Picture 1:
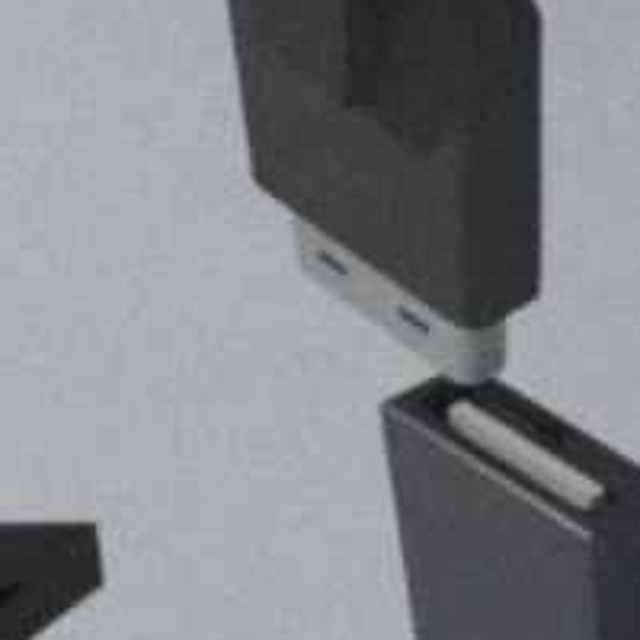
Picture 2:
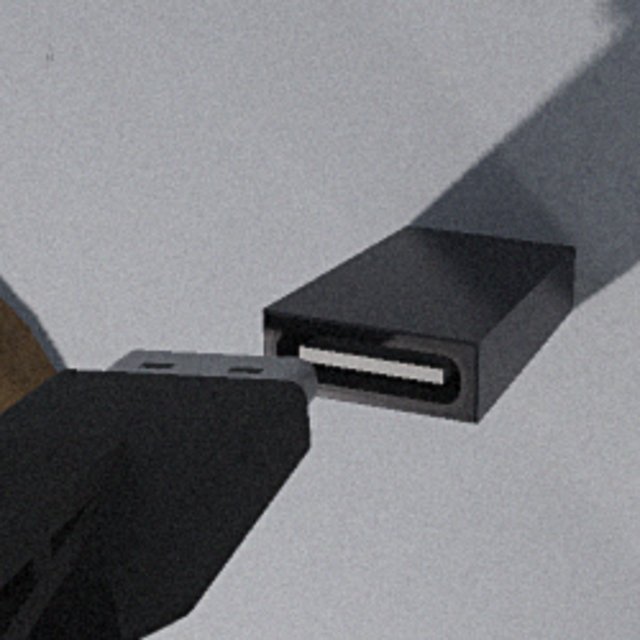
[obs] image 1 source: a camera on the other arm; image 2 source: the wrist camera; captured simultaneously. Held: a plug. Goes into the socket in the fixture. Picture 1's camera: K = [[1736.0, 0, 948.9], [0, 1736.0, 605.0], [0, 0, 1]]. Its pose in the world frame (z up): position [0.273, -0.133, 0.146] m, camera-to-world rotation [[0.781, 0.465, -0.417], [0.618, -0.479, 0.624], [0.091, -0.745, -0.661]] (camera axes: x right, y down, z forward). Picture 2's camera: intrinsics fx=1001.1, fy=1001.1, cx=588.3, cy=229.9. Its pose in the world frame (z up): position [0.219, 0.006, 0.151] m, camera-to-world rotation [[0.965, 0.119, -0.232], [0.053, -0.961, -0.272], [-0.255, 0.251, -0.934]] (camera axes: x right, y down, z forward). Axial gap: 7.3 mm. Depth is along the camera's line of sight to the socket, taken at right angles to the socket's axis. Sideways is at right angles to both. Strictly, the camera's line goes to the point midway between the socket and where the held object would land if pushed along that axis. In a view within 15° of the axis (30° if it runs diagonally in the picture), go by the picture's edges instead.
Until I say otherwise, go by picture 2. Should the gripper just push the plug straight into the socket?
No. Tilt the plug's rear end 7° up in the image and 5° away from the camera, pivoting on its leading end. Roll it 3° clockwise, as seen from its rear end. Move the plug 9.8 mm down in the image and 12.7 mm towards the camera. Then guide it straight in.
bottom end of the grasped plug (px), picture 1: (401, 312)
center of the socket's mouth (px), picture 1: (524, 441)
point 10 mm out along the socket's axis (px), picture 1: (517, 353)
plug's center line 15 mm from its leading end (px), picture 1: (392, 184)
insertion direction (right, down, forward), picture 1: [-0.09, 0.74, 0.66]
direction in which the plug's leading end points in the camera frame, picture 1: [-0.18, 0.65, 0.74]
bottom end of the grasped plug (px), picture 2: (220, 375)
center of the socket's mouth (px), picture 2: (366, 367)
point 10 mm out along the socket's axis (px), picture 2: (327, 399)
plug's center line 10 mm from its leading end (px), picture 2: (180, 414)
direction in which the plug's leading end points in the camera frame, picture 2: [0.11, -0.31, 0.95]
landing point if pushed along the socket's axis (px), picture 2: (254, 353)
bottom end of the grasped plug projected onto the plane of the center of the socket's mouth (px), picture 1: (409, 375)

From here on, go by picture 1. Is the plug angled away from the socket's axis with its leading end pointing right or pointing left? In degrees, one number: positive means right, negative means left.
-3

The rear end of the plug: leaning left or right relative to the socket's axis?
right
